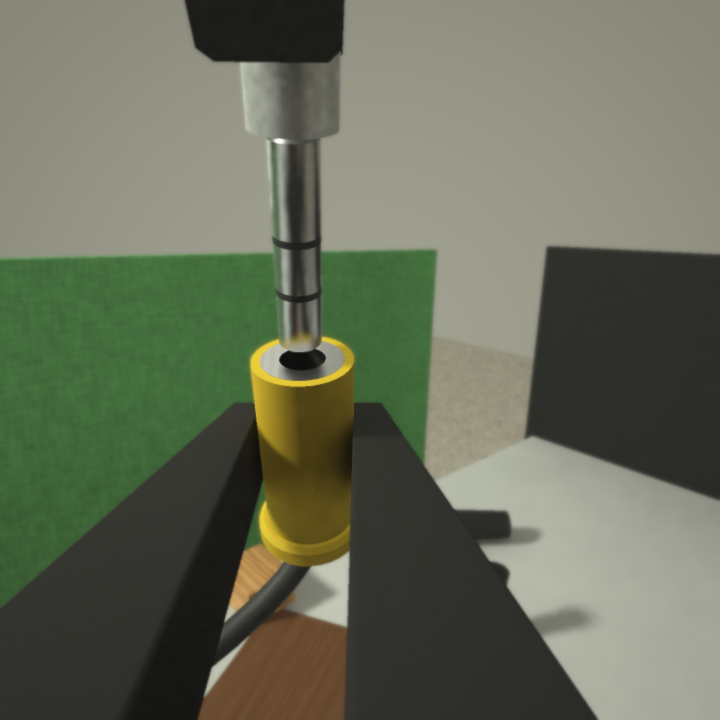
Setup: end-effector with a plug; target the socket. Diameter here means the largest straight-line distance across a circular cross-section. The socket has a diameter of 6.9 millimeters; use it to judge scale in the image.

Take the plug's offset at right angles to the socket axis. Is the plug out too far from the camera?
Yes

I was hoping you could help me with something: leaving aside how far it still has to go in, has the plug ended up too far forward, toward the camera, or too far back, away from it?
back

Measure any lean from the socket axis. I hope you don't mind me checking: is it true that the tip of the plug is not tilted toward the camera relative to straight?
Yes
